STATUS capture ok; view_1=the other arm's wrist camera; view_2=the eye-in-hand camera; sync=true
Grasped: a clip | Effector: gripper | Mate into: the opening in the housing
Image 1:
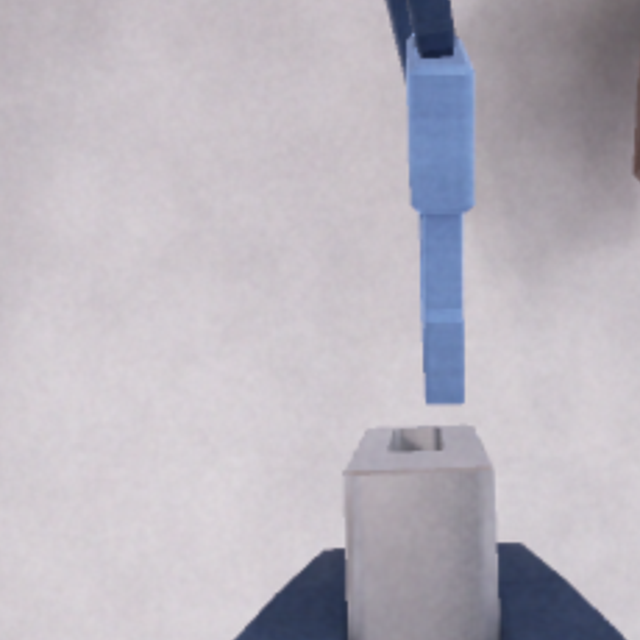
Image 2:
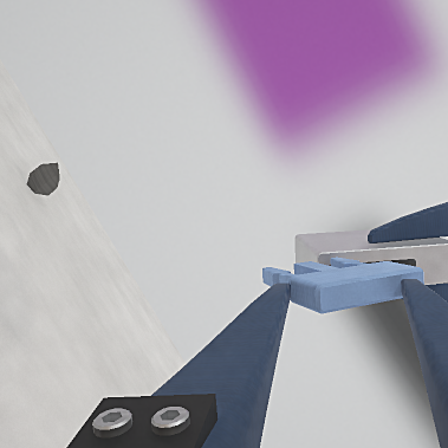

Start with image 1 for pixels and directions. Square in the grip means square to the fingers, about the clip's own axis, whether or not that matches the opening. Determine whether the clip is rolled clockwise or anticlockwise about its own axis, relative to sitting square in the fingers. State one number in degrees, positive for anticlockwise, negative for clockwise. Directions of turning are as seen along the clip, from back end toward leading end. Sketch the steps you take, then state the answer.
Across its leading end, its midline runs from (423, 368) to (459, 367)
Square in the fingers, that would run from (423, 367) to (459, 367)
So it's rolled about 1° anticlockwise
Answer: 1
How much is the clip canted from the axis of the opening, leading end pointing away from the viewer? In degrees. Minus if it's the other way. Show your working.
If it were straight, the clip would be seen about 88° from end-on
It's seen about 70° from end-on
Its back end leans 88 - 70 = 18° toward the viewer, so its leading end points away from the viewer
Answer: 18
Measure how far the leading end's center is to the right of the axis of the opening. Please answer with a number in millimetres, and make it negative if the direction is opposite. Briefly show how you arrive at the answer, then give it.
Leading end at (441, 367), opening at (416, 438)
Gap along the axis ≈ 8.0 mm
Pushed straight in, it lands at (442, 421)
Its miss has a component of 26.9 px to the right
Scale that way ≈ 7.25 px/mm
Offset = 26.9 / 7.25 = 3.7 mm
Answer: 3.7
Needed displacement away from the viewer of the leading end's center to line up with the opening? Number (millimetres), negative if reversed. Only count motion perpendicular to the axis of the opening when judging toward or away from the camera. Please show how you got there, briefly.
Image 1: leading end at (441, 367), opening at (416, 438)
Image 2: leading end at (302, 269), opening at (372, 270)
Let g be the gap along the axis, d the offset away from image 1's camera, and s the offset to the right in image 1
s ≈ 3.7 mm
In image 1 it looks 10.4 mm out along the axis: 1.0 g + 0.08 d = 10.4
In image 2 it looks -21.2 mm out along the axis: 0.32 g - 0.77 d - 0.55 s = -21.2
Solving: g = 8.1 mm, d = 28.3 mm
Answer: -28.3
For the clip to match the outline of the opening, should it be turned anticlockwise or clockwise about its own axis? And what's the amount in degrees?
Clockwise, 1°
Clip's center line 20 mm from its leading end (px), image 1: (439, 236)
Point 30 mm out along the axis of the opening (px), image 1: (408, 203)
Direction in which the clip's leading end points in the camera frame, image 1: [0.01, 0.94, 0.33]
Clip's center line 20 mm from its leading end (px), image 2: (329, 277)
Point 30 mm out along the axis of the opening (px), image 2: (396, 286)
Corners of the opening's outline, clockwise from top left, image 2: (327, 265), (415, 258), (416, 275), (328, 282)
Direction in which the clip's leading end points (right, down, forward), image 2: [-0.52, -0.03, 0.85]
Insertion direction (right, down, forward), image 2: [-0.23, -0.07, 0.97]
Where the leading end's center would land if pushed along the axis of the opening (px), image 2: (298, 266)
